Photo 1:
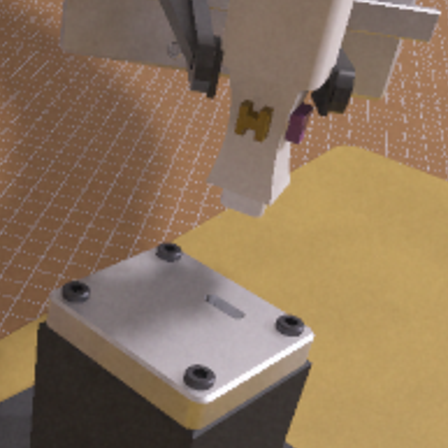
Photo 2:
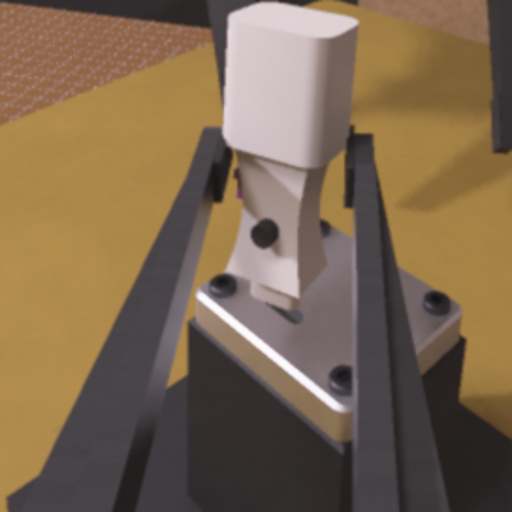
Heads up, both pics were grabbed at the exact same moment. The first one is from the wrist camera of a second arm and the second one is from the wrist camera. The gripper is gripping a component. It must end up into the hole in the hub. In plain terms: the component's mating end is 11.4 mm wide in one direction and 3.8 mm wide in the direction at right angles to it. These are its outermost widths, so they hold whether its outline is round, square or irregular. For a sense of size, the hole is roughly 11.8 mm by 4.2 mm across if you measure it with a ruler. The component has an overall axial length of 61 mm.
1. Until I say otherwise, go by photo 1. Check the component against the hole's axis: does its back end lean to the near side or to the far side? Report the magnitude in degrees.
Near side, 5°
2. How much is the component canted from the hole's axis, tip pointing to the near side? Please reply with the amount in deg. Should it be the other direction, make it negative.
-5
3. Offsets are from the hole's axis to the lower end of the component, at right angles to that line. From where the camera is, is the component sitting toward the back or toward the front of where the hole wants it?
back
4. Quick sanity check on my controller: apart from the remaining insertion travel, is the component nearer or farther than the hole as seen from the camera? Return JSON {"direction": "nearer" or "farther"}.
{"direction": "farther"}
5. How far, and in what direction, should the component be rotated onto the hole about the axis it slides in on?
17 degrees clockwise
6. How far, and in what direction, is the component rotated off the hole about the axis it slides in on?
17 degrees counterclockwise
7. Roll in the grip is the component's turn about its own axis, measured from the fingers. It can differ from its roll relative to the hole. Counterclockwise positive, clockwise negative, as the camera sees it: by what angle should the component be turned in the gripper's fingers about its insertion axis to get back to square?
25°
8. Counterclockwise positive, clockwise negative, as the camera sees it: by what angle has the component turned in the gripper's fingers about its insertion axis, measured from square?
-25°
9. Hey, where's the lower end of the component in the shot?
(241, 208)
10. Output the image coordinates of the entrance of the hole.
(224, 306)
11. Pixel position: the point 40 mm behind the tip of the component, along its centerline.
(281, 42)
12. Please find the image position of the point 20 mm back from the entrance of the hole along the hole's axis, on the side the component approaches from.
(242, 233)
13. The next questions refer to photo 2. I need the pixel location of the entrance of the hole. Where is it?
(285, 309)
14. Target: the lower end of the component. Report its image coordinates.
(275, 299)
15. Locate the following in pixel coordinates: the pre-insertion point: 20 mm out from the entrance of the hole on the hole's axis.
(288, 236)
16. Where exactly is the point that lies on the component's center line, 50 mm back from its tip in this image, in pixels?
(290, 71)
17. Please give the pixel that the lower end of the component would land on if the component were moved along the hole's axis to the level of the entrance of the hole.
(272, 367)
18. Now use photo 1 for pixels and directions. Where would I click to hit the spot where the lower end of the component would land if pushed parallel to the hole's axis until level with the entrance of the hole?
(226, 269)
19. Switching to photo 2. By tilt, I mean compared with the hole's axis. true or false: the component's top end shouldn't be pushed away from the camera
true
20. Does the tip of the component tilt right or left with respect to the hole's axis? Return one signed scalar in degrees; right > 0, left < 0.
-1
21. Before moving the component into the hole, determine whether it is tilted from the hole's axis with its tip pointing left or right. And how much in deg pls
Left, 1°
